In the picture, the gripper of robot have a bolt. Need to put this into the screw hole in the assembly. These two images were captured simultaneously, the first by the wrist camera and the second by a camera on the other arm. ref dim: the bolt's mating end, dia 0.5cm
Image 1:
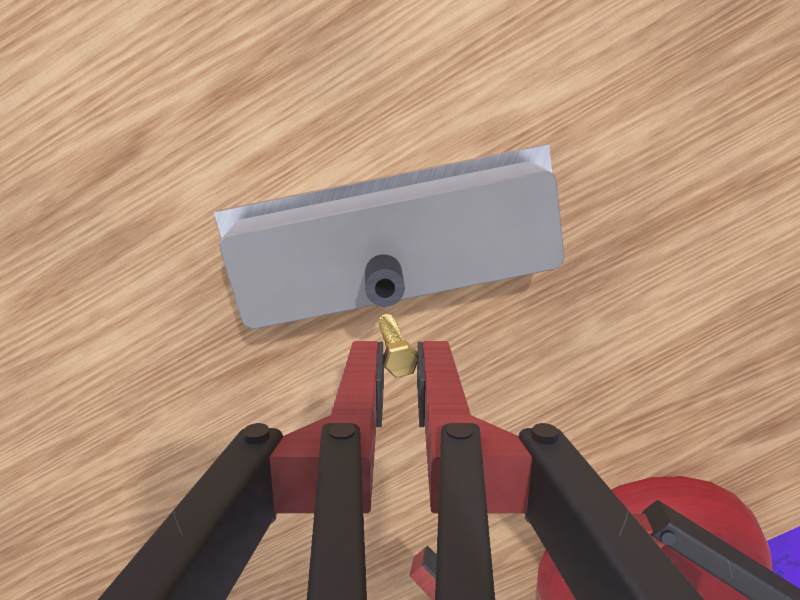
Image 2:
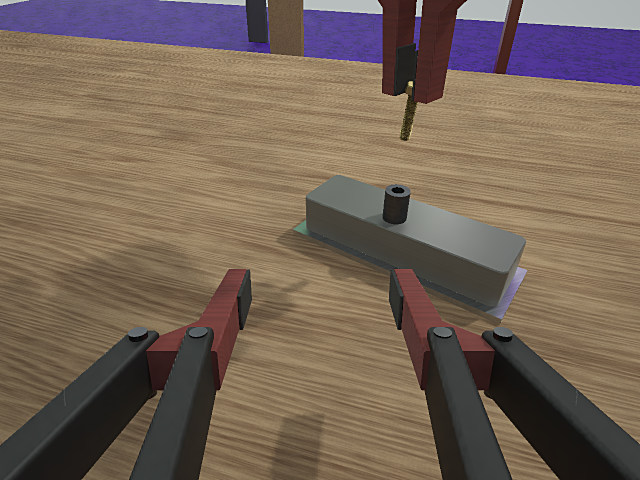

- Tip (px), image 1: (387, 321)
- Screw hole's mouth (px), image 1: (385, 288)
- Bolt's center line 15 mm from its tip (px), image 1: (395, 344)
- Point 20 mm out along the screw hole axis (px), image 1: (387, 311)
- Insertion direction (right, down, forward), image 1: [-0.05, -0.36, 0.93]
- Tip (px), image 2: (404, 138)
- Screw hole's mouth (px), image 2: (397, 190)
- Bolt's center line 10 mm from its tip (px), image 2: (408, 118)
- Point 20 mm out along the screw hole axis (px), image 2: (402, 153)
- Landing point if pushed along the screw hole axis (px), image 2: (397, 190)
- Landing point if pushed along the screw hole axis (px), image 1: (384, 288)

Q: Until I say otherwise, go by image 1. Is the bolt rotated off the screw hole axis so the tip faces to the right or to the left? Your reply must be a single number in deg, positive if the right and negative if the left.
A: -5.8

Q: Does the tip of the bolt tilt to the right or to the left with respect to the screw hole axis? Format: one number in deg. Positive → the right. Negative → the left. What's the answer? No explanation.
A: -5.8
